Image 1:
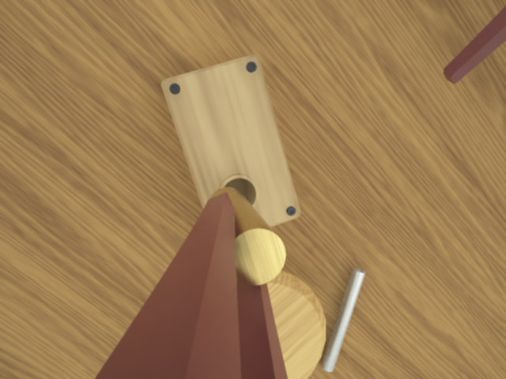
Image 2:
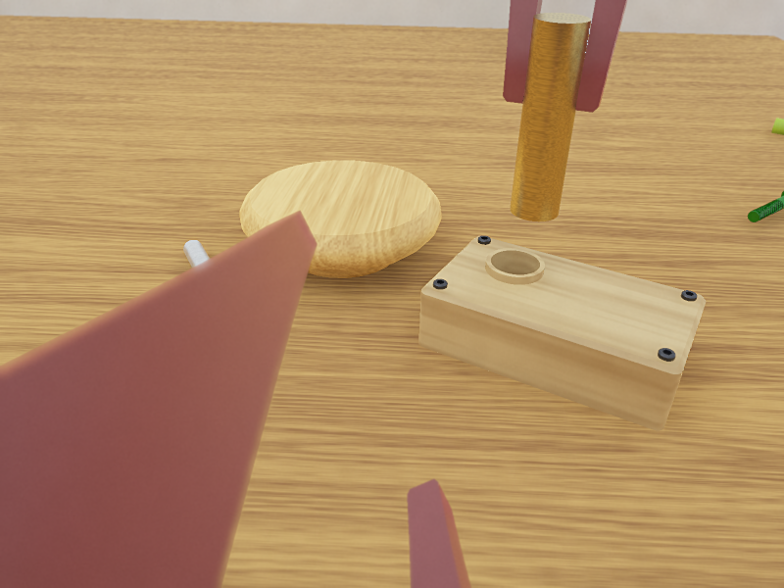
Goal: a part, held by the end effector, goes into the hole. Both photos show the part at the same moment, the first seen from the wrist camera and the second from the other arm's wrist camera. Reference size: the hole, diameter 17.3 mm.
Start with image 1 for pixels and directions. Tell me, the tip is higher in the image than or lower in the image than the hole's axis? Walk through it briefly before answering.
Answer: Tip at (227, 205), hole at (239, 195)
Gap along the axis ≈ 17.1 mm
Pushed straight in, it lands at (222, 197)
Its miss has a component of 1.4 px toward the bottom of the picture
Scale that way ≈ 1.98 px/mm
Offset = 1.4 / 1.98 = 0.7 mm
Answer: Lower
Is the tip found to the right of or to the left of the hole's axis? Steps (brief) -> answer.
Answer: Tip at (227, 205), hole at (239, 195)
Gap along the axis ≈ 17.1 mm
Pushed straight in, it lands at (222, 197)
Its miss has a component of 16.5 px left
Scale that way ≈ 2.01 px/mm
Offset = 16.5 / 2.01 = 8.2 mm
Answer: Left
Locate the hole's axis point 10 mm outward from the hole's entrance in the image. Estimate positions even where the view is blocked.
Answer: (242, 199)
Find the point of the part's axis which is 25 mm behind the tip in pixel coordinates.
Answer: (235, 220)
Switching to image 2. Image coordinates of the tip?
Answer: (534, 210)
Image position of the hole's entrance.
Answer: (515, 262)
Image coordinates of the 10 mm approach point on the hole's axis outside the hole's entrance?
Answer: (518, 237)
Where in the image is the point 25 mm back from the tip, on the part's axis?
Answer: (544, 141)
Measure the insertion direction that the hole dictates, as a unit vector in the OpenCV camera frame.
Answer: [-0.02, 0.84, 0.54]
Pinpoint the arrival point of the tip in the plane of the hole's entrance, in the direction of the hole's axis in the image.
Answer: (527, 253)
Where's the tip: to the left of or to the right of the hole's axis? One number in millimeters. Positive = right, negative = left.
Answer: 4.0
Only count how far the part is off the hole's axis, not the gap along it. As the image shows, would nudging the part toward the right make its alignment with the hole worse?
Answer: Yes
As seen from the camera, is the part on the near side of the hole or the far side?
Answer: far
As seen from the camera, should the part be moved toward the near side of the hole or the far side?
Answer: near
